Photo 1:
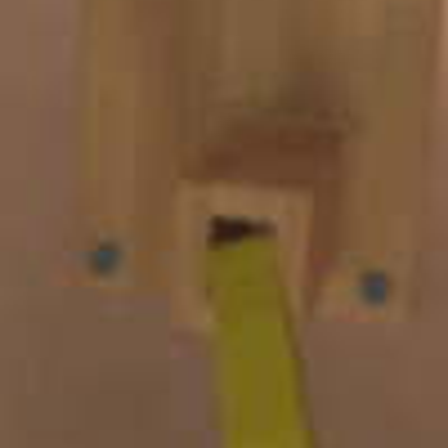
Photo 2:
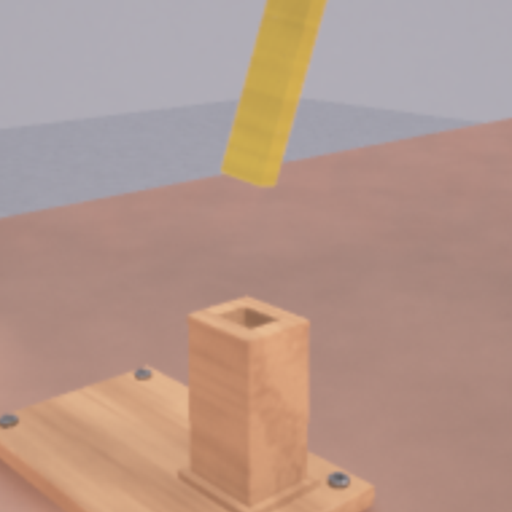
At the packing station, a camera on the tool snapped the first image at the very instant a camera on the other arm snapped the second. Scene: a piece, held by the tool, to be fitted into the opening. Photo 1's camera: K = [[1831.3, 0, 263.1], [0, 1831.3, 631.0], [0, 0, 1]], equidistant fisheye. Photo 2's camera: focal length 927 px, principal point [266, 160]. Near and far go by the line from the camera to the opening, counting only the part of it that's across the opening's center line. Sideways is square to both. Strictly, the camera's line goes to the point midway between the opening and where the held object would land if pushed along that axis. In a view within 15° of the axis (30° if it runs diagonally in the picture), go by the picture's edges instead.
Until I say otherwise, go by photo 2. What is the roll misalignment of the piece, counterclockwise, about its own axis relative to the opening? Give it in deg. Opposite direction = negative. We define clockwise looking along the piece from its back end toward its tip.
19

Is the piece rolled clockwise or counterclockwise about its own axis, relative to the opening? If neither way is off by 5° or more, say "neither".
counterclockwise

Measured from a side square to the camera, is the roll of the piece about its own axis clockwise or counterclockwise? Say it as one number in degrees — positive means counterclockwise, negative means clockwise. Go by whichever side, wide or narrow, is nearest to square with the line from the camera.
-27

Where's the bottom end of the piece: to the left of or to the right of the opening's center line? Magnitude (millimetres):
left, 0.1 mm

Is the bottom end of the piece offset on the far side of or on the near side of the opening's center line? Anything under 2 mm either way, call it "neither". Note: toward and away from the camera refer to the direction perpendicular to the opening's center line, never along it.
far side

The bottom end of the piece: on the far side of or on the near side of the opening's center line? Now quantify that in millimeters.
far side, 8.3 mm

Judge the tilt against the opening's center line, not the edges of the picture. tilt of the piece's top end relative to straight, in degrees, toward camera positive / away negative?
-3°

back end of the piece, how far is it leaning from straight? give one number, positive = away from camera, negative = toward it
+3°

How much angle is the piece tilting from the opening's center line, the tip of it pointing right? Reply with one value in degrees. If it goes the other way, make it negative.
-15

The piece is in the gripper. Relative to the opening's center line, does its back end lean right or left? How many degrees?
right, 15°
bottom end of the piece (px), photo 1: [249, 281]
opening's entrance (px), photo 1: [239, 261]
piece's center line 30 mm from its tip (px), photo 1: [269, 417]
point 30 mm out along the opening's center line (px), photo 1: [193, 336]
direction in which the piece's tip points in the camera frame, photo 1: [-0.07, -0.59, 0.80]
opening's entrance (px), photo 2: [248, 316]
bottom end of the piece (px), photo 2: [247, 178]
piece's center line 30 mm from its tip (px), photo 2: [285, 41]
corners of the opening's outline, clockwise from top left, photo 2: [216, 314], [245, 304], [280, 318], [250, 328]
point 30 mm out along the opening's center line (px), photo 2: [248, 177]
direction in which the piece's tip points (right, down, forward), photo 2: [-0.26, 0.95, 0.14]
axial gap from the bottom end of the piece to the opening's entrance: 27.8 mm
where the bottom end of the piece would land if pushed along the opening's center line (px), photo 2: [247, 302]
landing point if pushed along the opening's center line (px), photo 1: [286, 217]

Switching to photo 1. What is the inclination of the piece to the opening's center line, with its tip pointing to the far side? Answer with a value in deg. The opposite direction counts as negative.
-1

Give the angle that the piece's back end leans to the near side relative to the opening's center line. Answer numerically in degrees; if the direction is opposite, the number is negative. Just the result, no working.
-1
